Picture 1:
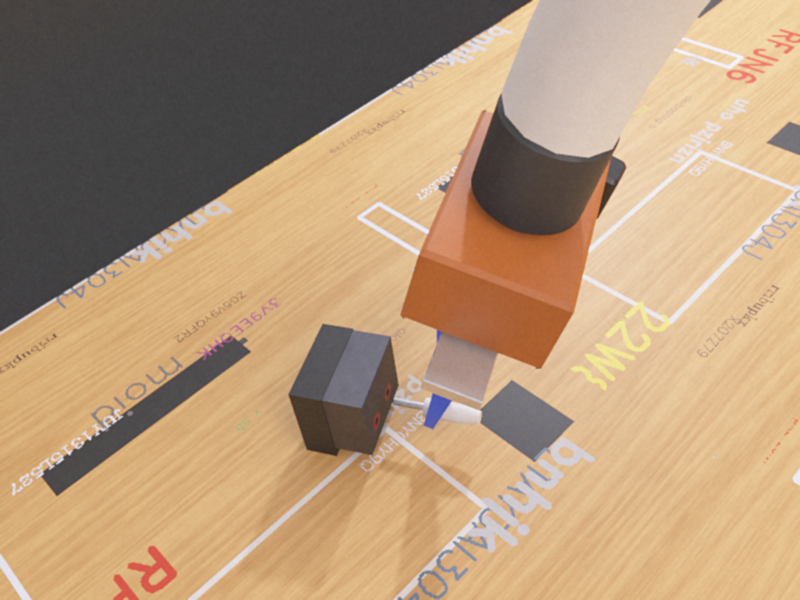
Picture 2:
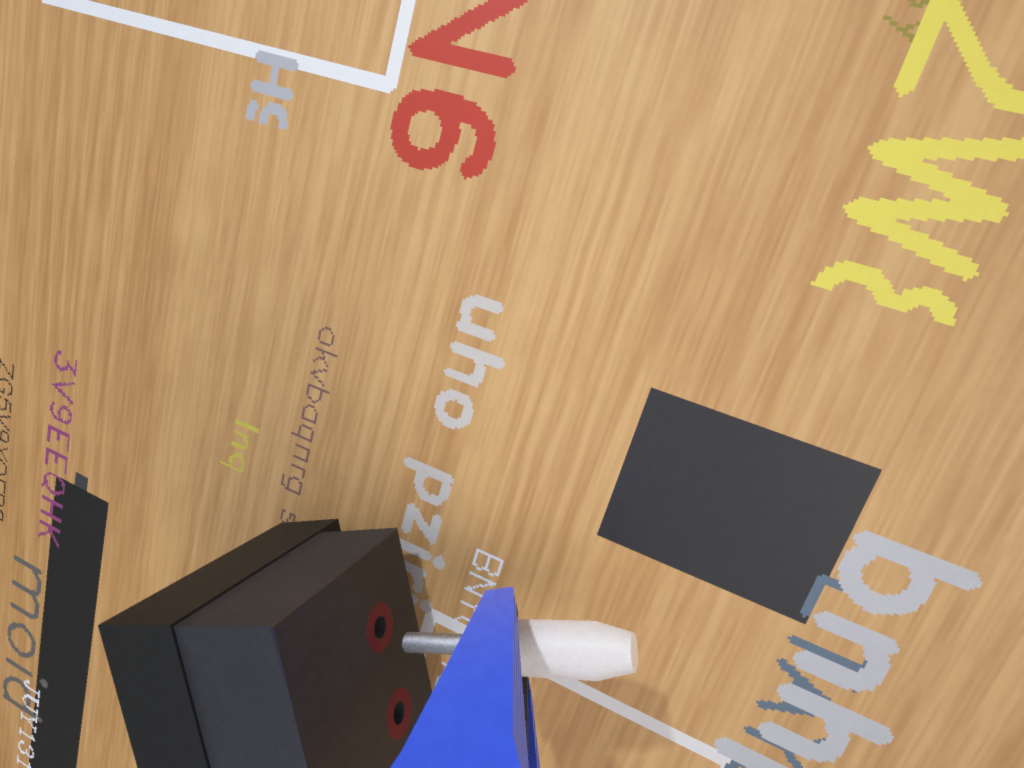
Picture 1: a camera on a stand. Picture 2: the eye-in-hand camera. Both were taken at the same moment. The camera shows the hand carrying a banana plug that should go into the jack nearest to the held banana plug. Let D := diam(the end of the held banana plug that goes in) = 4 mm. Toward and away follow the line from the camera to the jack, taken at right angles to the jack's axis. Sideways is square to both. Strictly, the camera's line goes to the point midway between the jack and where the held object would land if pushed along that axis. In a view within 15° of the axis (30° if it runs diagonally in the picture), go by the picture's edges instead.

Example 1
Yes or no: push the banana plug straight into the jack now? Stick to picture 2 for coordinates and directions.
No. Move the banana plug 2.8 mm toward the top of the picture and 3.3 mm nearer to the camera. Then push it straight in.
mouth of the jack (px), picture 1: (387, 392)
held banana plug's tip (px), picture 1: (393, 400)
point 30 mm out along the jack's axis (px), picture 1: (441, 401)
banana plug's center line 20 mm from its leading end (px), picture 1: (429, 407)
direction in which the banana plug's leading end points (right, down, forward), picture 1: [-0.94, -0.14, 0.30]
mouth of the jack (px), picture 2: (380, 627)
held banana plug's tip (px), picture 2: (405, 642)
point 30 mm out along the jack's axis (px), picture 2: (515, 627)
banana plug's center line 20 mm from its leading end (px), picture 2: (493, 645)
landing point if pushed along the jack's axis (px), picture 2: (387, 641)
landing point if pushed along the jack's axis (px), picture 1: (385, 399)
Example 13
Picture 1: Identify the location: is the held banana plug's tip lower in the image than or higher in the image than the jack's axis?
lower
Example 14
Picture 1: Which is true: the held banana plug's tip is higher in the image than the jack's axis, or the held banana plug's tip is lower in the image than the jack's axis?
lower
